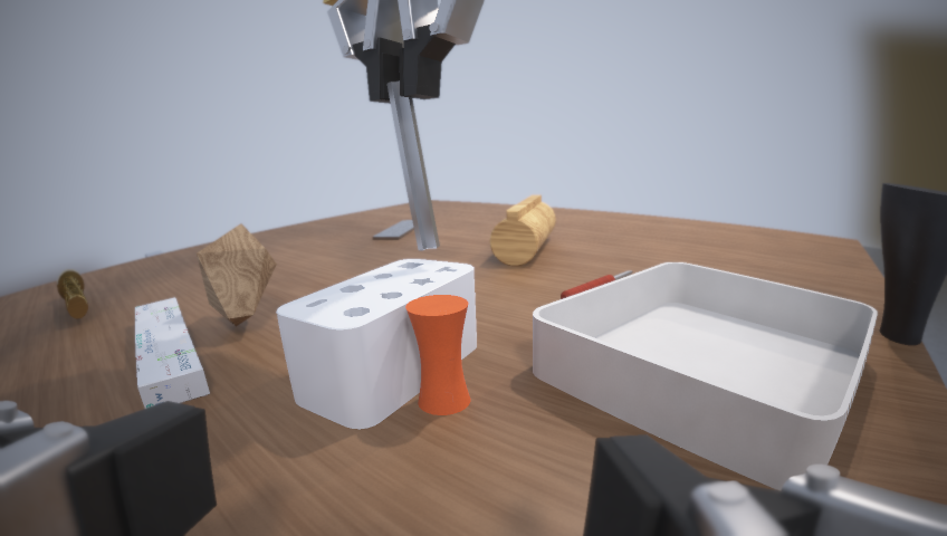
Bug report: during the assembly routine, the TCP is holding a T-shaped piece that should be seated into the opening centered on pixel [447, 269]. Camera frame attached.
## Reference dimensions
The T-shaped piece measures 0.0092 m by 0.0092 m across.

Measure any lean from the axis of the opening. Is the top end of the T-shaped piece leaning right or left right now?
Left

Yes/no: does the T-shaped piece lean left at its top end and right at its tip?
yes

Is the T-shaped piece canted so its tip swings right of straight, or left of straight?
Right

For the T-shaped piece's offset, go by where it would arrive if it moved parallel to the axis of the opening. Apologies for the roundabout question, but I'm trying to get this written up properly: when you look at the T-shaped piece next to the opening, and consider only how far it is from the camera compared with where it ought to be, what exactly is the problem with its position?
It's too far from the camera

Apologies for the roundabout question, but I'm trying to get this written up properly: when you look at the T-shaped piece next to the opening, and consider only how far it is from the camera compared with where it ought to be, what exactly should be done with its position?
Move it closer to the camera

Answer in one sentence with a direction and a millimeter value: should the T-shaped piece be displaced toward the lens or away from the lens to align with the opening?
It should be displaced 6 mm toward the lens.

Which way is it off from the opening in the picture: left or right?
Left

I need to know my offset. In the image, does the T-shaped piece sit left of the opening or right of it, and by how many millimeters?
Left of it, 8 mm
